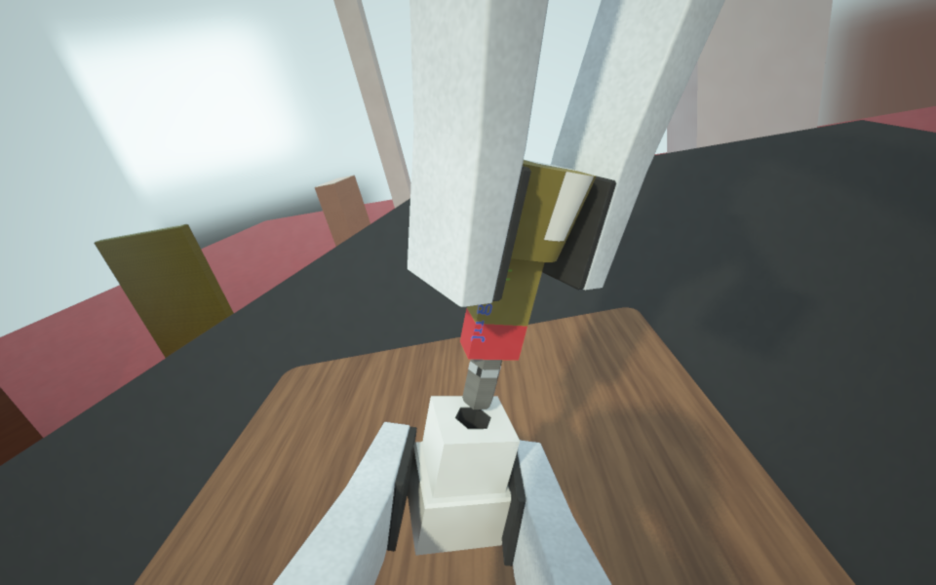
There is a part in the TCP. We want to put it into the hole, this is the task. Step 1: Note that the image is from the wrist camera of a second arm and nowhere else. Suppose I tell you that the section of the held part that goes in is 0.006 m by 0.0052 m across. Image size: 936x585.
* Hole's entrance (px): (473, 417)
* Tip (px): (477, 401)
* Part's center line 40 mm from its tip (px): (528, 179)
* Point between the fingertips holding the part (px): (512, 278)
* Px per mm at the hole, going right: 5.6
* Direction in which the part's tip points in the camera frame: [-0.18, 0.92, 0.36]
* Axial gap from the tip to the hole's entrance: 1.6 mm
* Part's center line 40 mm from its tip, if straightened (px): (528, 179)
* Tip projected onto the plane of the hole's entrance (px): (475, 408)
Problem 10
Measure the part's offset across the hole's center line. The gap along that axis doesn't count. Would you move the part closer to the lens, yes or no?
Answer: Yes
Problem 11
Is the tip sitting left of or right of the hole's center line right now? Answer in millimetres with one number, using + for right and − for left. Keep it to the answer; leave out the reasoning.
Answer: 0.0
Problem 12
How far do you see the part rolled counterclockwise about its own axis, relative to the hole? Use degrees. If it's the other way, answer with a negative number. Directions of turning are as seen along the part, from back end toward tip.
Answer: 0
